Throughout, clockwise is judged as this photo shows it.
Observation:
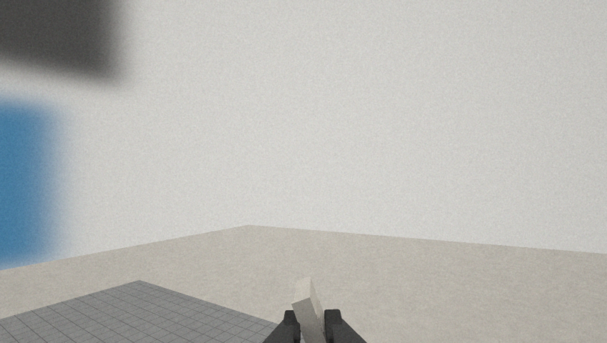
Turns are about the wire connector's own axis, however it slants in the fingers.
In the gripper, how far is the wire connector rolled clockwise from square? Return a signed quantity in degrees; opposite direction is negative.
-19
